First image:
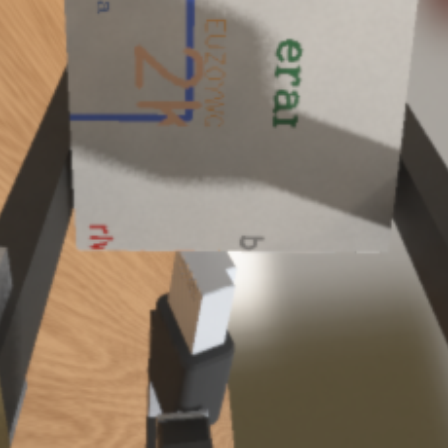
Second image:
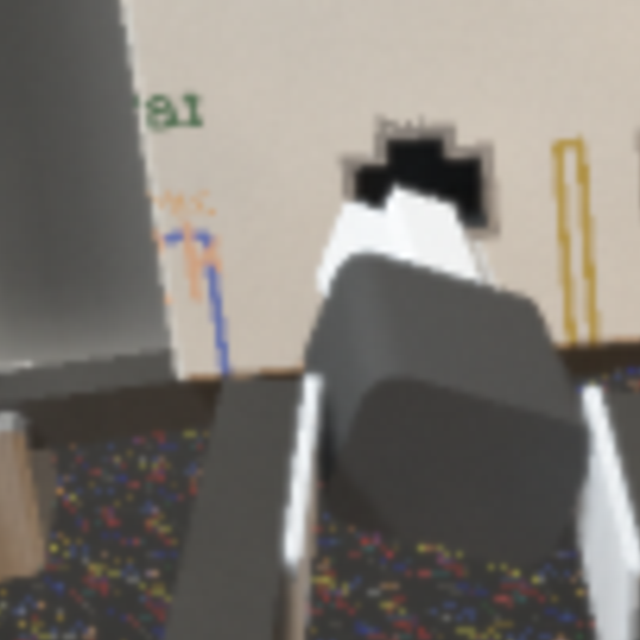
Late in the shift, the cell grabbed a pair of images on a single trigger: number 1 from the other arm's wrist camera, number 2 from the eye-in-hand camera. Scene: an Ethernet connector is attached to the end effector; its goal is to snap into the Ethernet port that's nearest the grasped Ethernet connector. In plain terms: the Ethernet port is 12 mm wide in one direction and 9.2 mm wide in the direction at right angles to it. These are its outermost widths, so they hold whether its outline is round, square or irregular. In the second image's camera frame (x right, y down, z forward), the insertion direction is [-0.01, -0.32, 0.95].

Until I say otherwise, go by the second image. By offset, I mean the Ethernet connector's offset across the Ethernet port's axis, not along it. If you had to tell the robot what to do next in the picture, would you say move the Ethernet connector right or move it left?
I'd say move it right.
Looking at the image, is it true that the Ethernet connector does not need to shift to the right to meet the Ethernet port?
No
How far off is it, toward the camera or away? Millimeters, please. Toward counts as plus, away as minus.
+1.1 mm
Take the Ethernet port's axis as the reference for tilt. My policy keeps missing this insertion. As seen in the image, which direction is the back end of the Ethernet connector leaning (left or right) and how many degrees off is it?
Right, 6.7 degrees
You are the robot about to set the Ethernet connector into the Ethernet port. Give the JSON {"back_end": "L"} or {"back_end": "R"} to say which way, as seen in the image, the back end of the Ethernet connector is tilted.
{"back_end": "R"}
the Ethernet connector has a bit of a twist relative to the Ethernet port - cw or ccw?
cw
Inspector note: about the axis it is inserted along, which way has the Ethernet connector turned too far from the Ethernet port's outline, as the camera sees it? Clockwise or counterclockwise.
clockwise
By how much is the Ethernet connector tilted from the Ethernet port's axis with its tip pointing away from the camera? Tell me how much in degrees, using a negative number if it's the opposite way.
-6.2
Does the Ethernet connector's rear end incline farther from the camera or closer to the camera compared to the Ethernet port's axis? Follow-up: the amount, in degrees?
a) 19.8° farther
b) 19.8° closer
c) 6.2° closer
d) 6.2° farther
d
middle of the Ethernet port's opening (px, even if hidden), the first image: (199, 152)
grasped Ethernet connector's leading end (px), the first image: (205, 264)
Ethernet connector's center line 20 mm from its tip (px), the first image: (191, 340)
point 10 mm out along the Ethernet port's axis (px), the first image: (199, 201)
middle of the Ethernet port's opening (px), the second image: (420, 197)
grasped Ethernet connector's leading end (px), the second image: (399, 256)
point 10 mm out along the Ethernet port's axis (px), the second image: (421, 227)
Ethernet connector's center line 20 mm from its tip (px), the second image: (431, 368)
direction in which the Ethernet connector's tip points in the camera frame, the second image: [-0.13, -0.41, 0.90]
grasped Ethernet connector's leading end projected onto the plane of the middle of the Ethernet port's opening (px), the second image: (400, 185)
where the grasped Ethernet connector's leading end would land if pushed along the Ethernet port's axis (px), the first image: (207, 157)
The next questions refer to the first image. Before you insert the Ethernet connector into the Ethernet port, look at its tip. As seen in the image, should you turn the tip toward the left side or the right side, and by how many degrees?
The left side, 6.9 degrees
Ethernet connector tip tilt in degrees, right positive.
6.9
